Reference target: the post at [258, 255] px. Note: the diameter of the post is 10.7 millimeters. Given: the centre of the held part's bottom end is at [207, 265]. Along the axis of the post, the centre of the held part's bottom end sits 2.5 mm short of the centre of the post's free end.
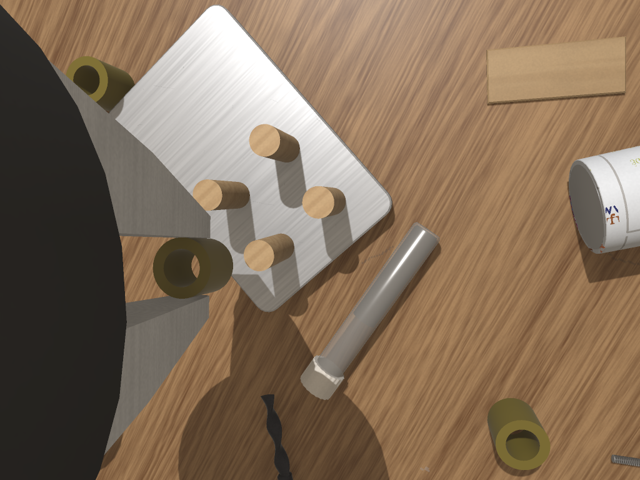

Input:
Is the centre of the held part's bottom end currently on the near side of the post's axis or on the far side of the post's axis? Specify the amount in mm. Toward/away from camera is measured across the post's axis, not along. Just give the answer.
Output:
Far side, 17.5 mm
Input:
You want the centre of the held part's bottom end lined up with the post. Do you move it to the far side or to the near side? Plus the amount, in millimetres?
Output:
Near side, 17.5 mm
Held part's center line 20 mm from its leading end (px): [181, 268]
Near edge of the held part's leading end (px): [232, 256]
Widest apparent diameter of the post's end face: 31 px
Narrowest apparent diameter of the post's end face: 30 px
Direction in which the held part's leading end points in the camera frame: [0.16, 0.01, 0.99]
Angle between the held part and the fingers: 0°
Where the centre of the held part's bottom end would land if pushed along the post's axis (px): [210, 264]
